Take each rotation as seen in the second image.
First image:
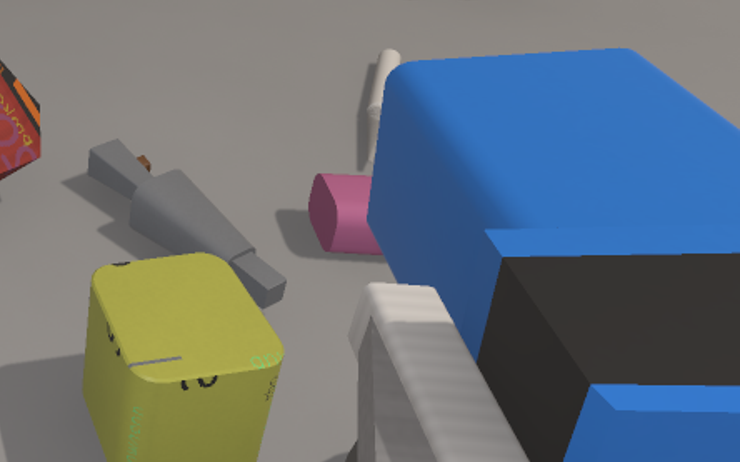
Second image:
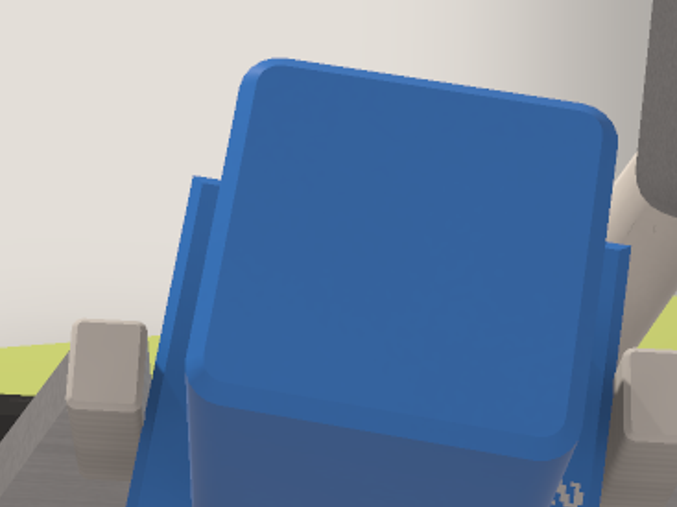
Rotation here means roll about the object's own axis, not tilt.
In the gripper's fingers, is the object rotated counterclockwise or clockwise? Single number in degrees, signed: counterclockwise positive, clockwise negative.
-7.1

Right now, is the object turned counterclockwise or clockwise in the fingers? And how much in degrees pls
7.1° clockwise
